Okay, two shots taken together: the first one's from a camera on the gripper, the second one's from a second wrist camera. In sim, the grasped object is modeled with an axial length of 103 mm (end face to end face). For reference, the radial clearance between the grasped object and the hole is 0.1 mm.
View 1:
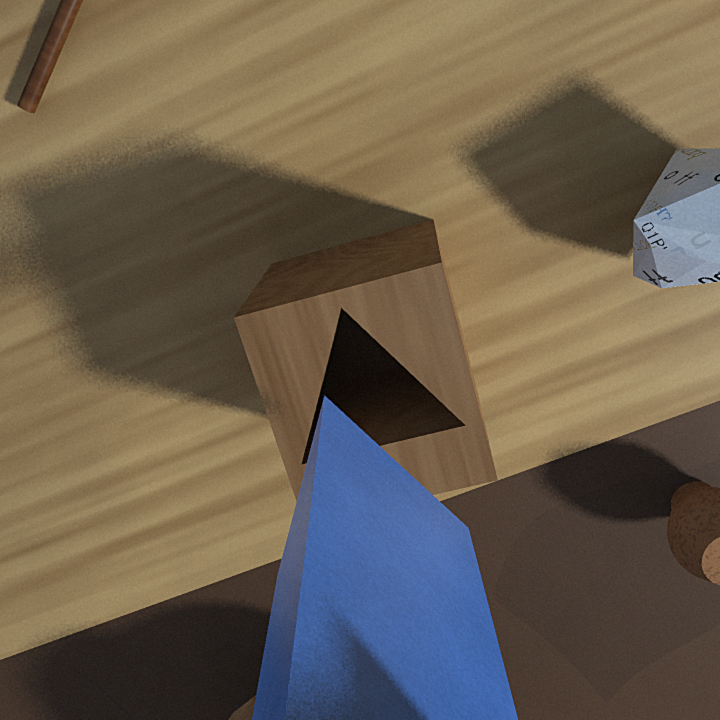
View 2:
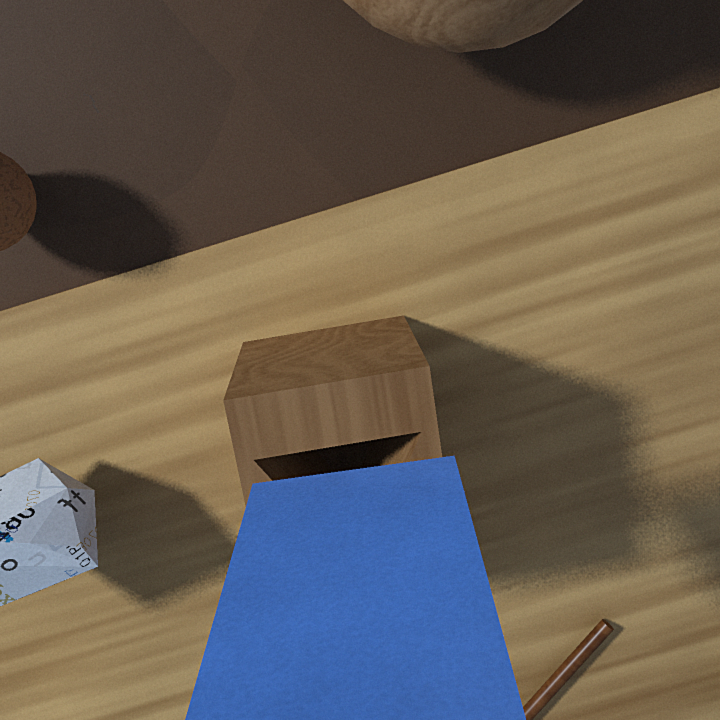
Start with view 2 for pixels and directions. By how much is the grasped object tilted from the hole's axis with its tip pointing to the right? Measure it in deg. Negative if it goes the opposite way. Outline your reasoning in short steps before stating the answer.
Tip at [361, 519]
30 mm back along its center line: [362, 616]
If it were straight, that would be at [373, 610]
The difference has a component of 11.9 px to the left
At about 6.95 px/mm, that's 11.9 / 6.95 = 1.7 mm
Its tail end leans asin(1.7 / 30) = 3° that way, so its tip points to the right
So: +3
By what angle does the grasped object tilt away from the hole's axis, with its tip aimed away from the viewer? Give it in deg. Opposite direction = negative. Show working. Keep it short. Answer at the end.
Tip at [361, 519]
30 mm back along its center line: [362, 616]
If it were straight, that would be at [373, 610]
The difference has a component of 4.9 px away from the viewer
At about 6.16 px/mm, that's 4.9 / 6.16 = 0.8 mm
Its tail end leans asin(0.8 / 30) = 2° that way, so its tip points toward the viewer
So: -2
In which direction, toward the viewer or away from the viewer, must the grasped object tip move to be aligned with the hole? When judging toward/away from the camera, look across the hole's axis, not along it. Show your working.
View 2: tip at [361, 519], hole at [345, 490]
View 1: tip at [356, 498], hole at [369, 401]
Let g be the gap along the axis, d the offset away from view 2's camera, and s the offset to the right in view 2
s ≈ 2.6 mm
In view 2 it looks 5.3 mm out along the axis: 0.4 g + 0.91 d - 0.02 s = 5.3
In view 1 it looks 17.4 mm out along the axis: 0.37 g - 0.88 d + 0.29 s = 17.4
Solving: g = 28.8 mm, d = -6.8 mm
So: away
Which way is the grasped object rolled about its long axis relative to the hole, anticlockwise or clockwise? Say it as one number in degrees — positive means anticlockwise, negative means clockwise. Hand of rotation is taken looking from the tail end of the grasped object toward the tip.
0
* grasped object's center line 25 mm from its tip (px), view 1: [356, 573]
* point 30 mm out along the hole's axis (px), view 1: [362, 465]
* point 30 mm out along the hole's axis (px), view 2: [351, 558]
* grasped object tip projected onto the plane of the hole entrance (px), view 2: [354, 459]
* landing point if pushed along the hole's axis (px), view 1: [364, 433]
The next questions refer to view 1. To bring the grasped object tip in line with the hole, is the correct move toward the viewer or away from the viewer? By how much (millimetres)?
7.3 mm toward
